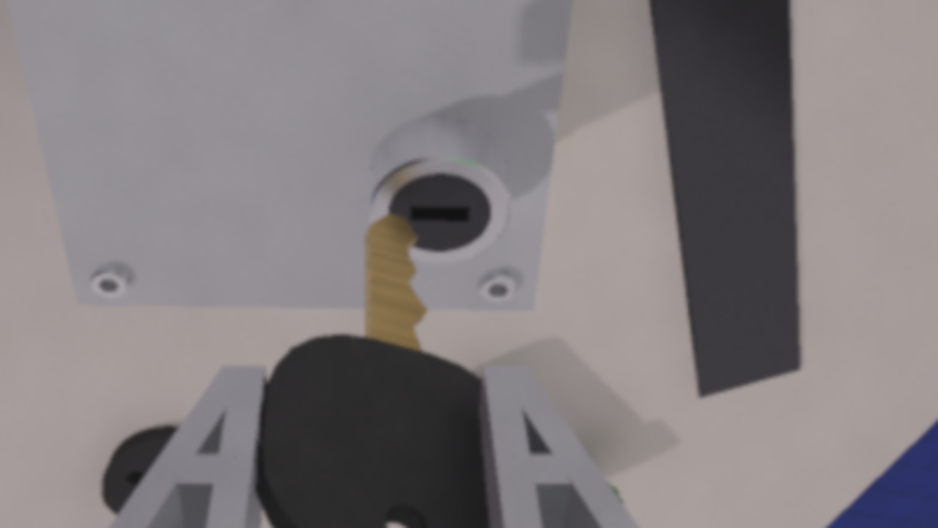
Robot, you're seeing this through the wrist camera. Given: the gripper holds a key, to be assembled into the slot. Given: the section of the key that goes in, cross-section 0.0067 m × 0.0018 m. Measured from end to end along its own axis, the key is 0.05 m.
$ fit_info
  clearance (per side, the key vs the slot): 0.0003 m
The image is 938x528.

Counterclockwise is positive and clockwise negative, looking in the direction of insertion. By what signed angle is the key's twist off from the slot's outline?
-21°
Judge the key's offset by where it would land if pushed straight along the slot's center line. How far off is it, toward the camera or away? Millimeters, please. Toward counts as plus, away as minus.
+1.5 mm
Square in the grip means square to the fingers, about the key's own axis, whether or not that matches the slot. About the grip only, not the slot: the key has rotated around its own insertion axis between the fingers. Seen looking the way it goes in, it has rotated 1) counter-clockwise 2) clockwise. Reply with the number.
2
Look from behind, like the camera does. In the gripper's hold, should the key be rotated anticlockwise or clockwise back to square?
It should be rotated anticlockwise by 21 degrees.
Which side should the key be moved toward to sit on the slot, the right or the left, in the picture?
right
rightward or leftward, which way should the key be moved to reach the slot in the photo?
rightward
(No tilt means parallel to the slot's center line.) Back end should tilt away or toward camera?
away
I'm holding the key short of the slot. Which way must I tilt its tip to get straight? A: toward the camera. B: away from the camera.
A
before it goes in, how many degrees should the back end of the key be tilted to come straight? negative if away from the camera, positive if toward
-2°
